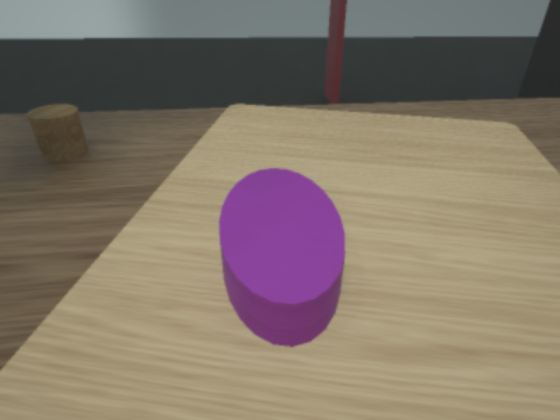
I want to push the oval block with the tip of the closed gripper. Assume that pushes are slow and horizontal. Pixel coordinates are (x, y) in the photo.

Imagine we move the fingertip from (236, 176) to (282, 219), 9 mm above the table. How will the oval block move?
It slides, and turns clockwise by about 10° (seen from above).
